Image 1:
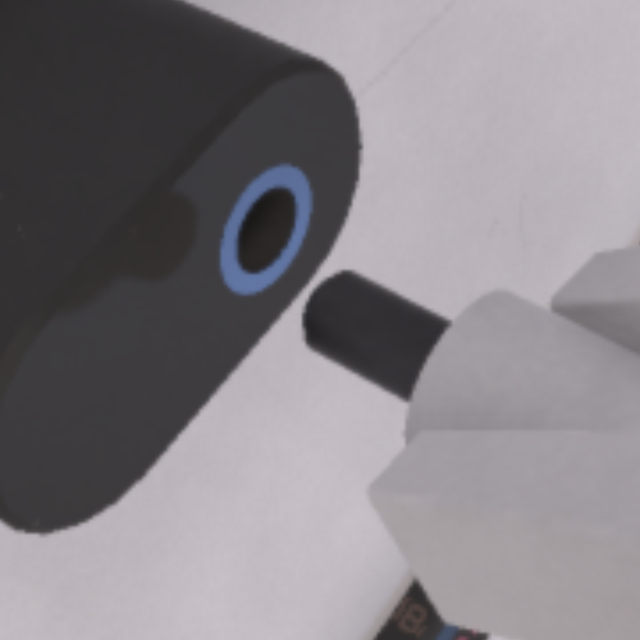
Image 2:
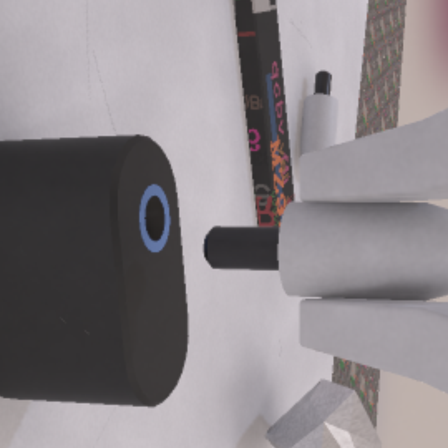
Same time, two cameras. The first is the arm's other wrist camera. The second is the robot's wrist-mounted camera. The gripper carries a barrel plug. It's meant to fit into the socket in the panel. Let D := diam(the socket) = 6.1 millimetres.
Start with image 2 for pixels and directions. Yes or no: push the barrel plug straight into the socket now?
No. Move the barrel plug 4 mm toward the top of the picture and 1 mm away from the viewer. Then guide it straight in.
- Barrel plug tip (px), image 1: [322, 305]
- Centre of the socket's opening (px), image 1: [266, 230]
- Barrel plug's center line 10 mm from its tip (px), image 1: [452, 374]
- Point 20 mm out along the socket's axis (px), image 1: [521, 355]
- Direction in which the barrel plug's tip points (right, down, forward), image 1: [-0.80, -0.44, 0.41]
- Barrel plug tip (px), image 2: [209, 247]
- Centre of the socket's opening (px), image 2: [154, 218]
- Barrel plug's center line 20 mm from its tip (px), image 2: [363, 250]
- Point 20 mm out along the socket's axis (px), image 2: [301, 216]
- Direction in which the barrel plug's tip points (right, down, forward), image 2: [-0.96, -0.02, 0.26]
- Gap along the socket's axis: 8 mm
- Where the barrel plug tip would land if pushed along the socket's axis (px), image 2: [153, 247]
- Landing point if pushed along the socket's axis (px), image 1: [226, 256]
